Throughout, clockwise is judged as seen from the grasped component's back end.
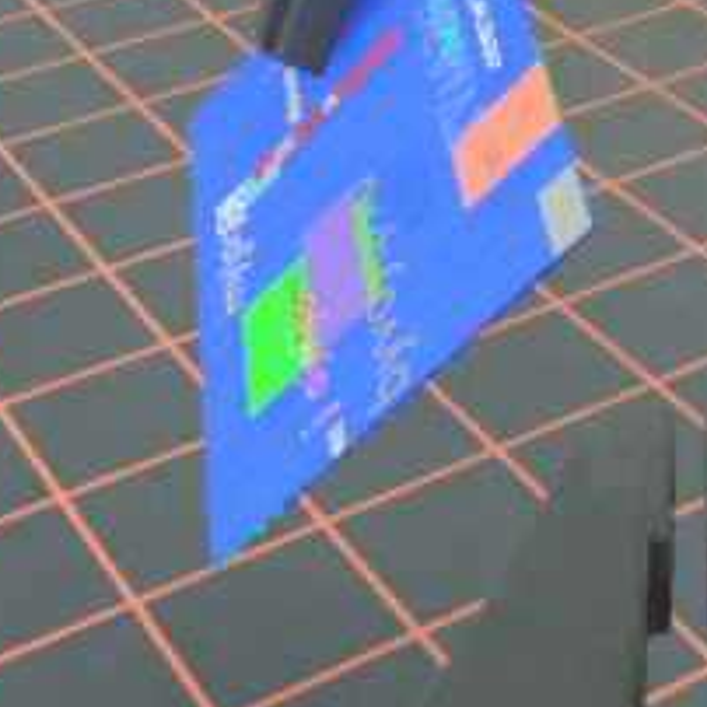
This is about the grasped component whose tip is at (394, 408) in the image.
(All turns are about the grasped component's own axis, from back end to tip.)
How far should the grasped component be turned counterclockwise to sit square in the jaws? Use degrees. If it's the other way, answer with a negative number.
-17.1
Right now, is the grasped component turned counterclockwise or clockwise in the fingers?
counterclockwise
